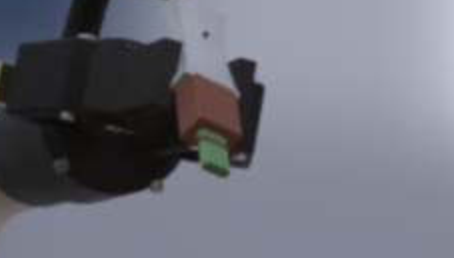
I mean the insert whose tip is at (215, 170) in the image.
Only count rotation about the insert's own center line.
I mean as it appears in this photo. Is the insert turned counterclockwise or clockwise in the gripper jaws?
Clockwise
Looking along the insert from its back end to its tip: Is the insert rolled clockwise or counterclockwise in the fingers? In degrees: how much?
13° counterclockwise
